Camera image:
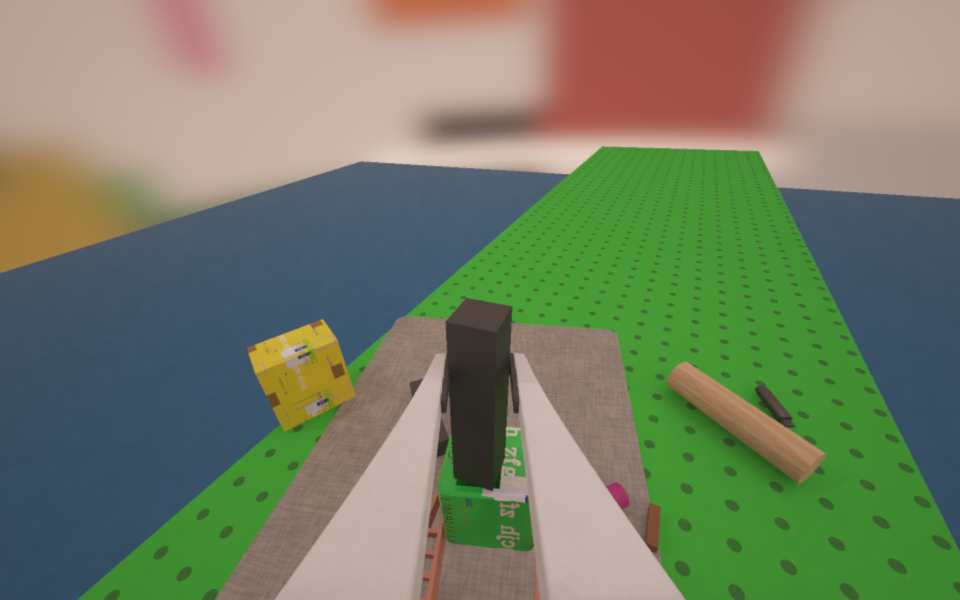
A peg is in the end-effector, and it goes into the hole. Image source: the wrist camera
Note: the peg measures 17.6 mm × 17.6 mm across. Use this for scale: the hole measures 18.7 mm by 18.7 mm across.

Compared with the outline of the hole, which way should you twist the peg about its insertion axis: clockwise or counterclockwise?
Twist it counterclockwise.

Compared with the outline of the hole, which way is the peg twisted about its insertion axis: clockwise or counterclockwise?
It's twisted clockwise.

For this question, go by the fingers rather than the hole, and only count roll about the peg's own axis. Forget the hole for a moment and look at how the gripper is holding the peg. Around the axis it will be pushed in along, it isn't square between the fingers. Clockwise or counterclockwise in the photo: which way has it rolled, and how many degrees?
clockwise, 21 degrees

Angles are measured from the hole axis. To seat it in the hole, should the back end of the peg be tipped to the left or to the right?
left

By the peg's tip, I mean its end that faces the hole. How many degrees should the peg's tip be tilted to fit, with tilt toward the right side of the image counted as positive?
3°
